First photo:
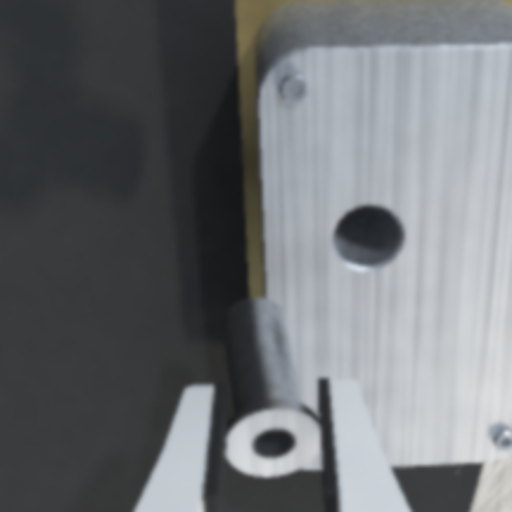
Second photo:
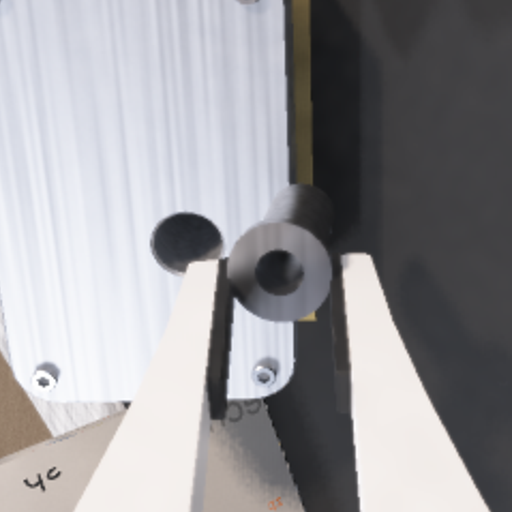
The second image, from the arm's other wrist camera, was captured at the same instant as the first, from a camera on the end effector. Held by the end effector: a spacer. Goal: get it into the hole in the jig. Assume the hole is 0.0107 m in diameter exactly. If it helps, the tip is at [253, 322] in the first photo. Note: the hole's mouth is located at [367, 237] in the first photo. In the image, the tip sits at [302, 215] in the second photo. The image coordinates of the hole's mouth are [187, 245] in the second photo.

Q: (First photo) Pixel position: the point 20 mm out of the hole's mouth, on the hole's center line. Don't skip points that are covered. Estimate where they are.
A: [382, 300]
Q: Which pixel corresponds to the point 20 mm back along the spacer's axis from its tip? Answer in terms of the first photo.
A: [269, 417]
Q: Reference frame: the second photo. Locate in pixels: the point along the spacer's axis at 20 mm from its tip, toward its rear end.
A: [284, 260]
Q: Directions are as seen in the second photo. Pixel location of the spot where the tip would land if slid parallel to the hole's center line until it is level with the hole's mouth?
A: [302, 189]
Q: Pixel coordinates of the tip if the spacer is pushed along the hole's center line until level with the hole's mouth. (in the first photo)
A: [253, 294]
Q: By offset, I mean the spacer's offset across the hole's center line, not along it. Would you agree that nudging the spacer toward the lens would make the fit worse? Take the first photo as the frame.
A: No
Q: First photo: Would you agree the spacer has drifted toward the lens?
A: No
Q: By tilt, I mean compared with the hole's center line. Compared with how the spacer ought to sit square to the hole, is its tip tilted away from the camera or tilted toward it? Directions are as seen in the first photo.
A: Toward it
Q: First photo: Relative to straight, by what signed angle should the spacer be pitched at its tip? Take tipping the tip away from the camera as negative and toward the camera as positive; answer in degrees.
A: -11°
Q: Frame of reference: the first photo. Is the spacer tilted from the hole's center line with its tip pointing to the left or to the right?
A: Left
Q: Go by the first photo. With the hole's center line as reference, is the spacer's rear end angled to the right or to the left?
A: Right
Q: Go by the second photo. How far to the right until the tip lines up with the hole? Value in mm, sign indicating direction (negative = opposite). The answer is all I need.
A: -16.3
